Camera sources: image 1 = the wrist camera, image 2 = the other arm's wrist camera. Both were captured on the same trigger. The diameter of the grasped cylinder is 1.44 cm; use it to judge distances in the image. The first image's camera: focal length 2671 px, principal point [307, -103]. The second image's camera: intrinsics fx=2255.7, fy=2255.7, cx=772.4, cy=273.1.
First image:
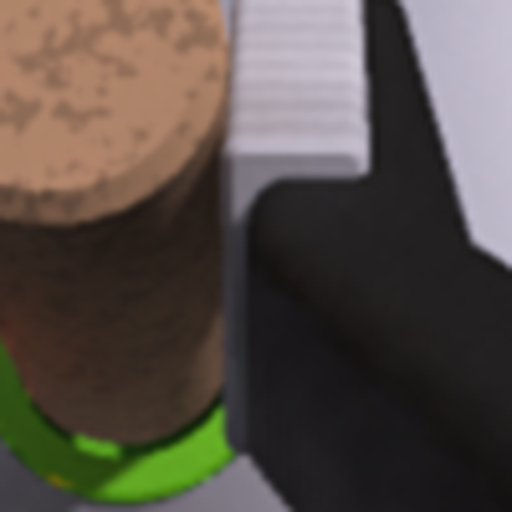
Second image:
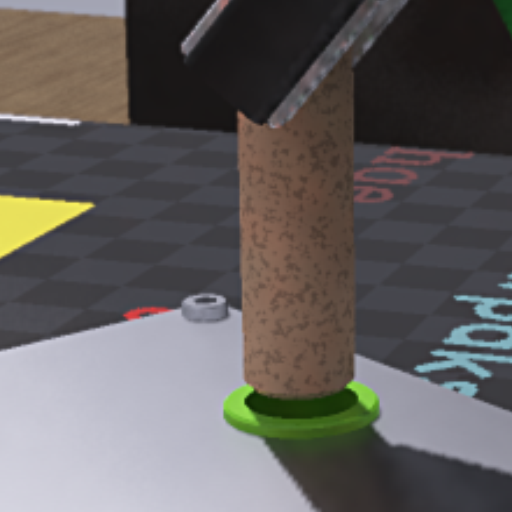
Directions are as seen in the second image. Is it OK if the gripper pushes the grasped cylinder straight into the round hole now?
Yes. It's lined up and straight, so guide it straight in.
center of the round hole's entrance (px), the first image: [127, 343]
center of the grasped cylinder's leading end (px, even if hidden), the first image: [124, 334]
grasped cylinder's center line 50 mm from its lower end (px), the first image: [77, 146]
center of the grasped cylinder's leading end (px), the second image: [299, 383]
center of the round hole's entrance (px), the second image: [301, 399]
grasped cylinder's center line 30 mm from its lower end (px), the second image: [296, 162]
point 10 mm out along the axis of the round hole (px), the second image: [300, 327]
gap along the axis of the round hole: 2.2 mm
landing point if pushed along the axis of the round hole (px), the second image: [300, 399]
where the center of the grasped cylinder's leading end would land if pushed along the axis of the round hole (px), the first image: [126, 340]

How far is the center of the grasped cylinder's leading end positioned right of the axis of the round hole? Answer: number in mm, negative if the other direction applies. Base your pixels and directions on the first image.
-0.1
